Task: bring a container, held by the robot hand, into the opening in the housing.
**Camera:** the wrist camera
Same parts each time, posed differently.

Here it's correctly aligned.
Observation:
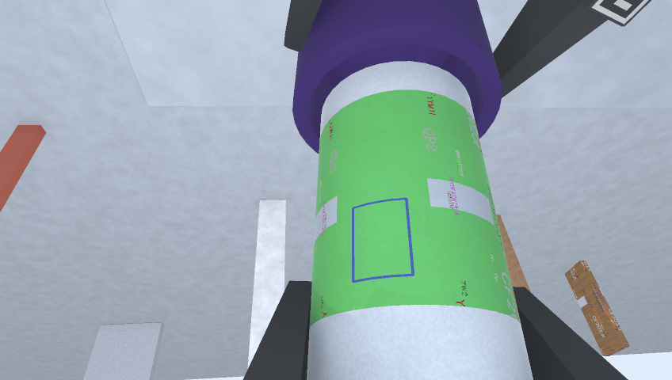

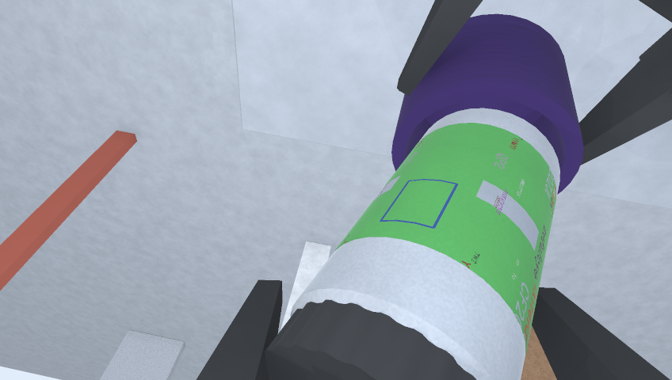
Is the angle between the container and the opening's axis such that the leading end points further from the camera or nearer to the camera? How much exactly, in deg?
further, 14 degrees

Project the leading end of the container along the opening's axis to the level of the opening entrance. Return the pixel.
x=483, y=152

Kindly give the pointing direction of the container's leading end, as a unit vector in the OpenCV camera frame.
[0.49, -0.54, 0.68]
